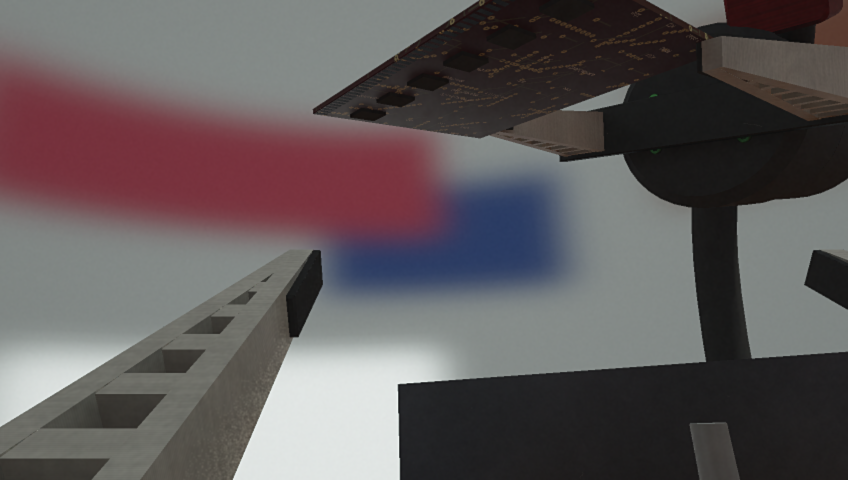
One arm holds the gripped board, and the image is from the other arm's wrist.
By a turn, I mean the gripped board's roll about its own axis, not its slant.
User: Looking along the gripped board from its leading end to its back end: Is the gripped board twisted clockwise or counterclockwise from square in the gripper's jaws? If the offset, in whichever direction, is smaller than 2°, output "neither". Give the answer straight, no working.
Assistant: Counterclockwise
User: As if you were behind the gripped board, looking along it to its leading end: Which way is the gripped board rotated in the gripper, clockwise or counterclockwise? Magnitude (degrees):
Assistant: 6° clockwise
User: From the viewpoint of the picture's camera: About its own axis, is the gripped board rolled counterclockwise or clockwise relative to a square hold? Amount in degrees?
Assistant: 6° counterclockwise
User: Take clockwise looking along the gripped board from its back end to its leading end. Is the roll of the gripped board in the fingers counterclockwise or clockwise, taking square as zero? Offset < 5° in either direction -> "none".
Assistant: Clockwise
